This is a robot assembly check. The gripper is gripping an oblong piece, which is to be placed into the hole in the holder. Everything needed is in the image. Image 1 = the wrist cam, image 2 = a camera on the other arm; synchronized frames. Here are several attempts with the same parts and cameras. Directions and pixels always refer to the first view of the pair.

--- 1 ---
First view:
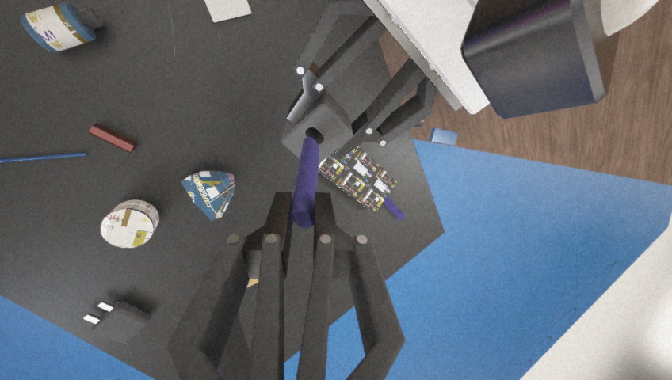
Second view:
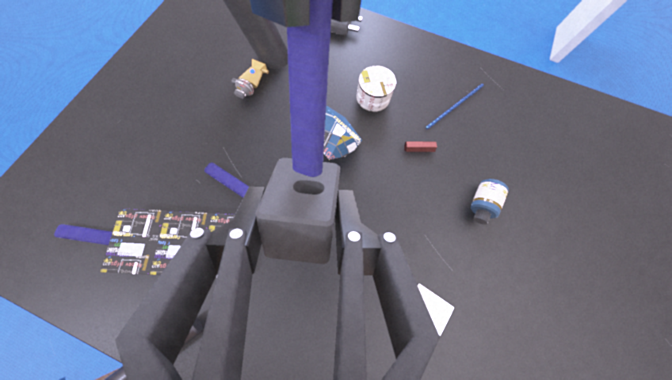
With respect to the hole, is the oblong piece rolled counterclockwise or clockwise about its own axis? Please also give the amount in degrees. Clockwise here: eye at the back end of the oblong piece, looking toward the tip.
17.7° clockwise
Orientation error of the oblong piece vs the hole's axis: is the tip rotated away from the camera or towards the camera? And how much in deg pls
1.3° towards
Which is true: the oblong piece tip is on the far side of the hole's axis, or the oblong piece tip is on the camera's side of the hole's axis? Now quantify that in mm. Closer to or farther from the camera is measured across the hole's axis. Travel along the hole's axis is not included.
4 mm to the far side
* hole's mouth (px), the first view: [314, 136]

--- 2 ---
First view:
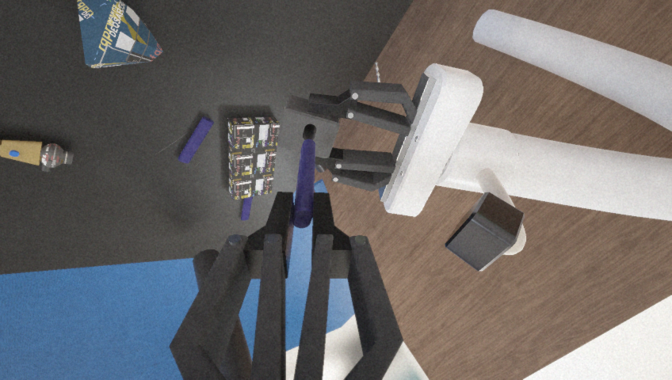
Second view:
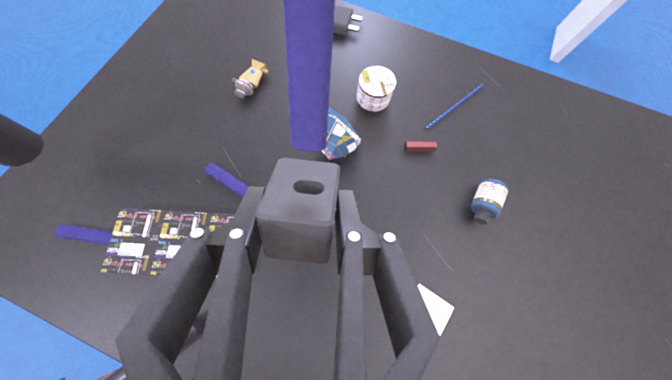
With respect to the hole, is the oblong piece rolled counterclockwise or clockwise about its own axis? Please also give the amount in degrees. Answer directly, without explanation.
0.0°
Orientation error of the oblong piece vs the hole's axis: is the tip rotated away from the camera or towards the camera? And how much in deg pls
0.0°
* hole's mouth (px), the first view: [309, 132]

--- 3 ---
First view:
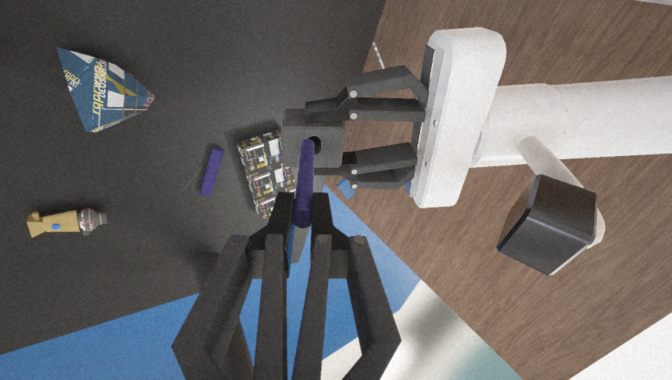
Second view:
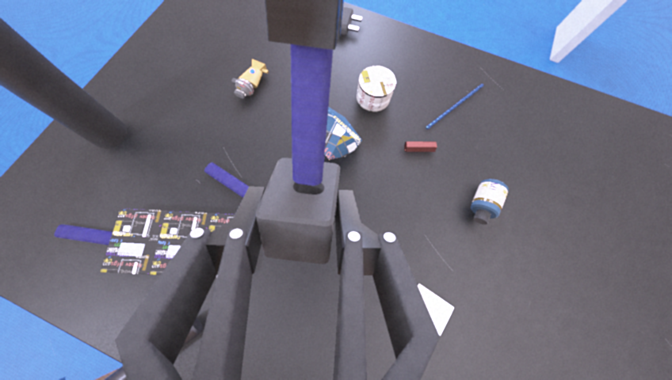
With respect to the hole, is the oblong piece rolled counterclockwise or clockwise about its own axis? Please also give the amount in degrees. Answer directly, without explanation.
0.0°
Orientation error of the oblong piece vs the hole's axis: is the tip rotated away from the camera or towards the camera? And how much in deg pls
1.2° away
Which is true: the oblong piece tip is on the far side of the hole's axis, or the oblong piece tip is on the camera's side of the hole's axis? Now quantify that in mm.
1 mm to the far side
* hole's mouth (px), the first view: [314, 145]

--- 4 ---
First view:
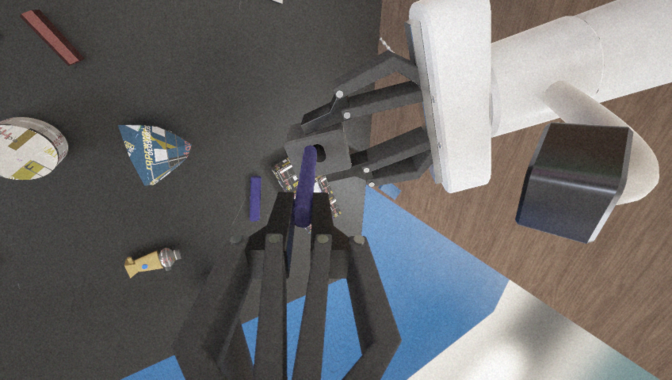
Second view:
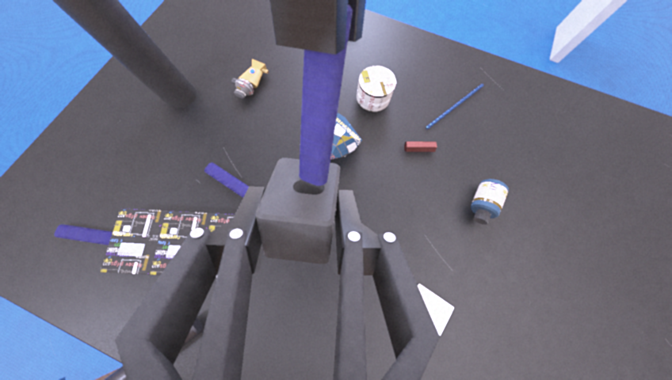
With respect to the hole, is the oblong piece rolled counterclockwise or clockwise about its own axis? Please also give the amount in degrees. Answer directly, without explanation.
17.0° clockwise
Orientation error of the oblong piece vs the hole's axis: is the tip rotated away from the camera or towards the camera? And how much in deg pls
3.0° away
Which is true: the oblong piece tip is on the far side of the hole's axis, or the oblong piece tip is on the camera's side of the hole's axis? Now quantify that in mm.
1 mm to the far side
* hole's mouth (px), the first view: [318, 153]

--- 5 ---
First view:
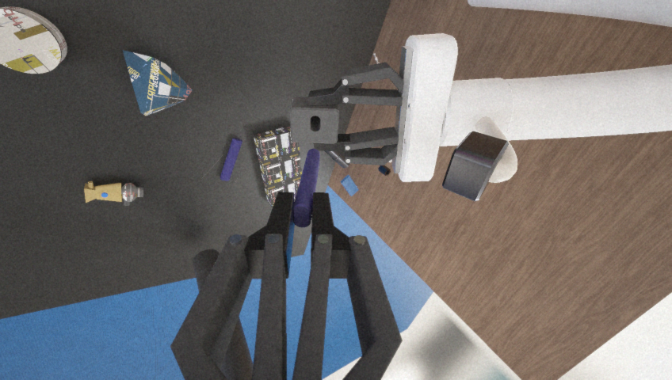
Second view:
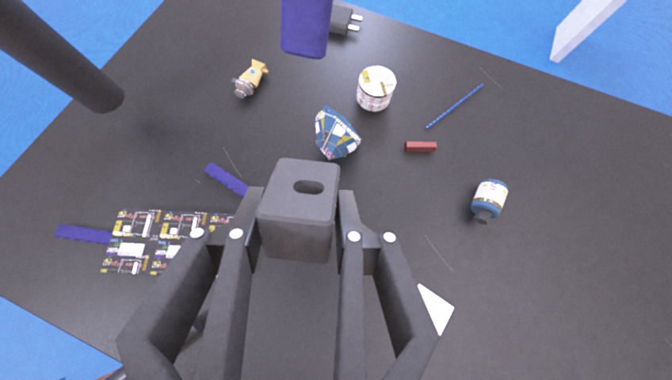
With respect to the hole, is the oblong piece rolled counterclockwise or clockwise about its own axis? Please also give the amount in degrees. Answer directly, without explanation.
0.0°
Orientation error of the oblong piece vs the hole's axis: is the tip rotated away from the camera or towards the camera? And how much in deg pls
5.1° away
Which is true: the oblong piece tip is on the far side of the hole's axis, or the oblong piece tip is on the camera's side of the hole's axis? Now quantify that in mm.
2 mm to the far side
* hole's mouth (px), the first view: [315, 123]
